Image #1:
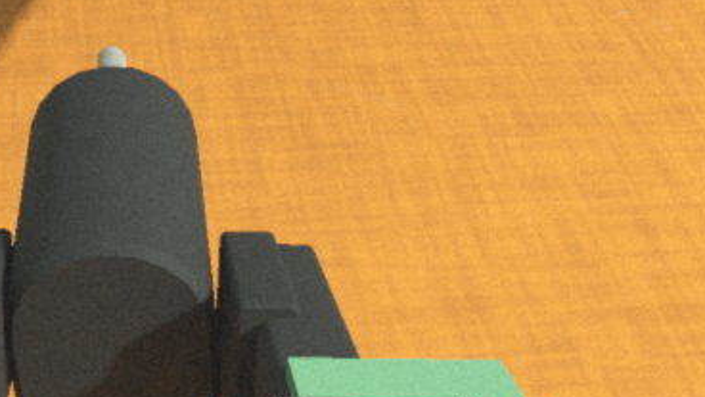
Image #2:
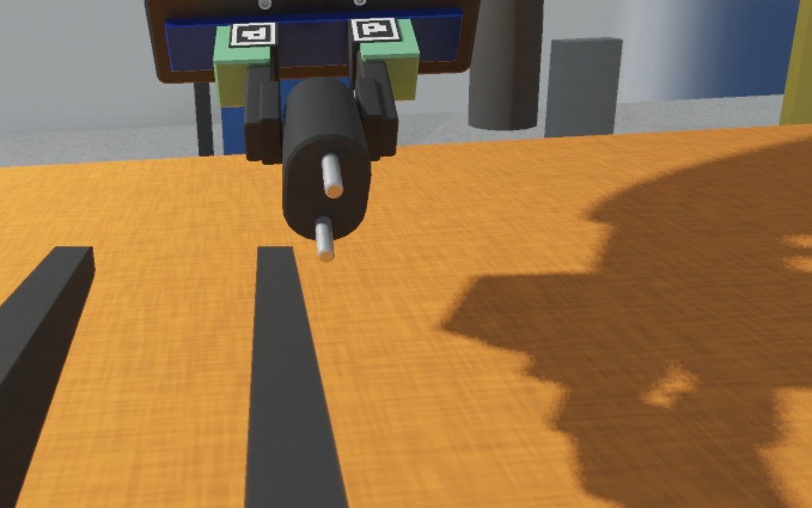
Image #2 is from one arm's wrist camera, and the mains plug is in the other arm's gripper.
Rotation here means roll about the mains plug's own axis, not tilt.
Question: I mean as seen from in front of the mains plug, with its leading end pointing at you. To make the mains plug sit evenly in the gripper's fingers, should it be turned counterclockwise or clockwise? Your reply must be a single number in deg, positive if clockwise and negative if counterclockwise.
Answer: -6
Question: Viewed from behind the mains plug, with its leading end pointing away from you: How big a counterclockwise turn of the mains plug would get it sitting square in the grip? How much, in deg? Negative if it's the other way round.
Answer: -6
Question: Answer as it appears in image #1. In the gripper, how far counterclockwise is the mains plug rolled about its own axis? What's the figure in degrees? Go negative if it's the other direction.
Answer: 6
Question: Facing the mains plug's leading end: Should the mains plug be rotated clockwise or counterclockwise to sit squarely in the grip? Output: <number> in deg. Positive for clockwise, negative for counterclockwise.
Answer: -6
